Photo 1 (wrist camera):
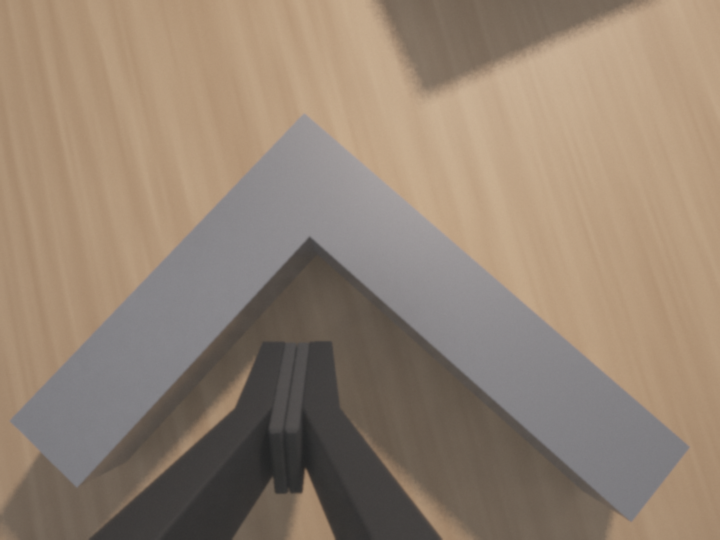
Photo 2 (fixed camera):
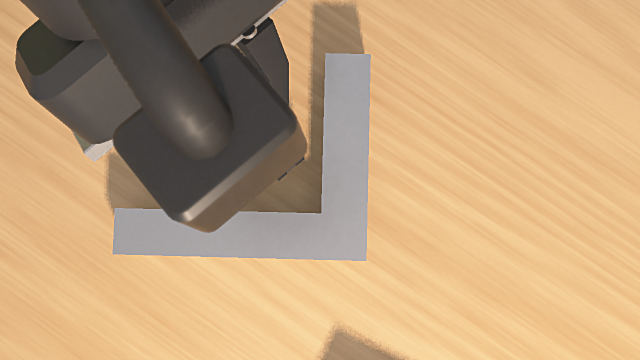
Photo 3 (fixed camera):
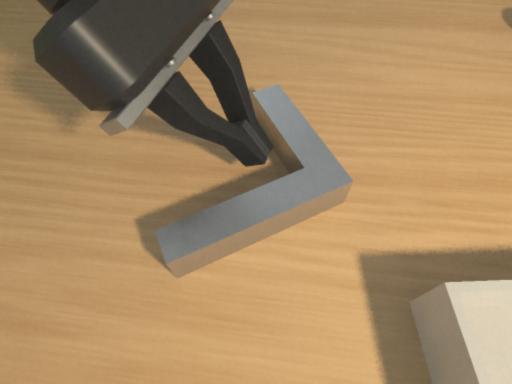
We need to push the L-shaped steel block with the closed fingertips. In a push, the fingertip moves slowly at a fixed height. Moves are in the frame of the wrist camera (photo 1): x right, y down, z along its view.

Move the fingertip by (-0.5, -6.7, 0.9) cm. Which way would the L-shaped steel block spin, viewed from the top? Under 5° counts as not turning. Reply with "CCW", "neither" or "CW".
CW
